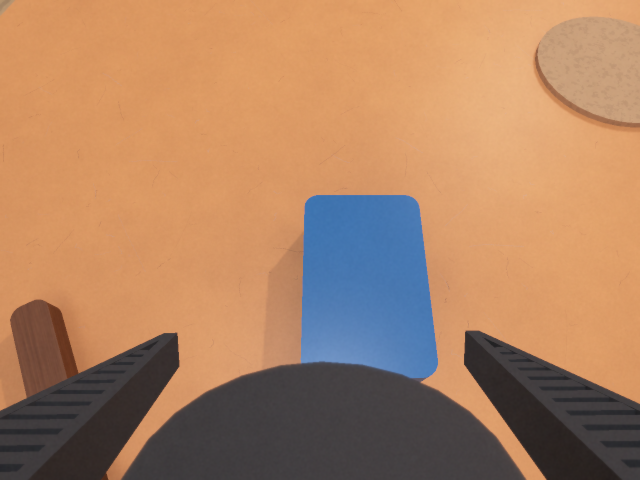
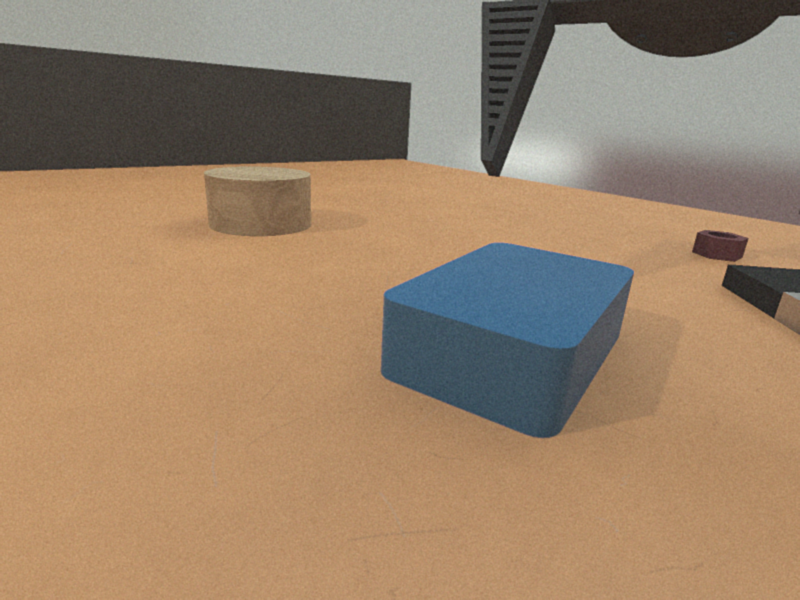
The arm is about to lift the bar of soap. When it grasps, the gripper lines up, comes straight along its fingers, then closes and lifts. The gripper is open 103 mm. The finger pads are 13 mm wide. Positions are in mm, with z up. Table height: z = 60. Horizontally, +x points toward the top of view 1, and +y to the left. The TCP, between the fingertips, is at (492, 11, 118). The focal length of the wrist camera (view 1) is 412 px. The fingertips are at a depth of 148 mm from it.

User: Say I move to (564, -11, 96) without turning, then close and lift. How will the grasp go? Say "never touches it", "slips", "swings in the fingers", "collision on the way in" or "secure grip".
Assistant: never touches it

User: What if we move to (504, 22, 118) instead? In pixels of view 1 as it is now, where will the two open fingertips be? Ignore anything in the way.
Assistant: (153, 315) and (429, 313)

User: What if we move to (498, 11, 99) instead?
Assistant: (195, 343) and (447, 341)

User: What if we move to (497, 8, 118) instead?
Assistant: (189, 336) and (471, 334)
